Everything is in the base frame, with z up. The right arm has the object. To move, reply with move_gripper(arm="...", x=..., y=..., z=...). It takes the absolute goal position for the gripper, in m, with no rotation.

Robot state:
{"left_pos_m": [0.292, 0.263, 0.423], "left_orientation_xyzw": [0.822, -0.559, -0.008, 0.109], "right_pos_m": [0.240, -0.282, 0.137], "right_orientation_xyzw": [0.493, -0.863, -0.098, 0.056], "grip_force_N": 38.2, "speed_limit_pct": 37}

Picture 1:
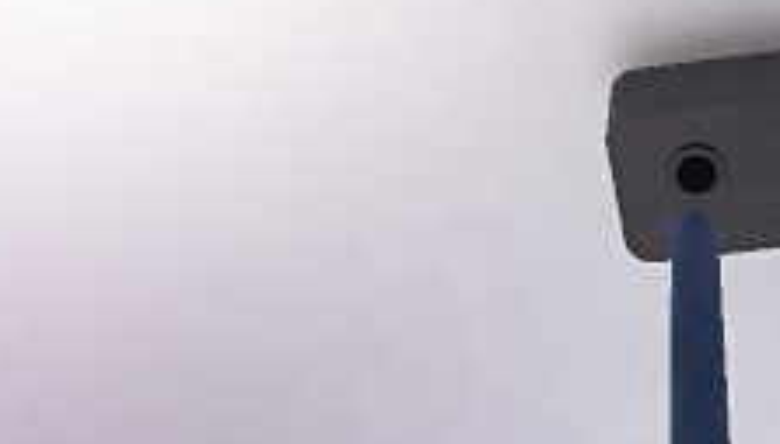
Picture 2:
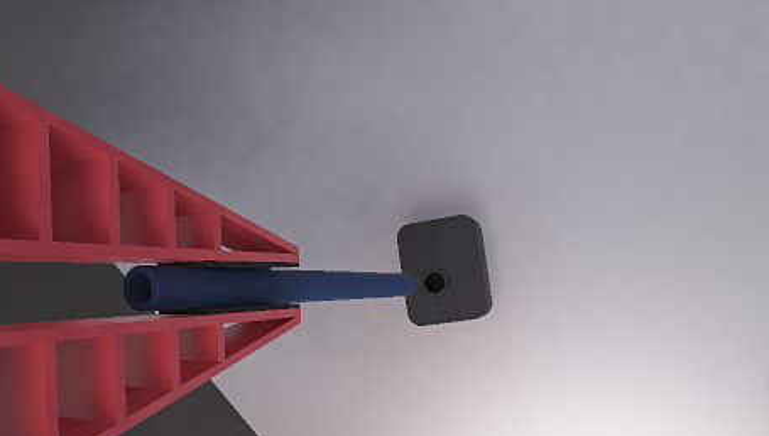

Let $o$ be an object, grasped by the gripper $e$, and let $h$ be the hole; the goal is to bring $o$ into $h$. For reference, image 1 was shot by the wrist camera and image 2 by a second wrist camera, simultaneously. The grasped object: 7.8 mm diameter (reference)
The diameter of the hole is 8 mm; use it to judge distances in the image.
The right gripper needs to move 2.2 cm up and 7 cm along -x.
move_gripper(arm="right", x=0.170, y=-0.282, z=0.159)
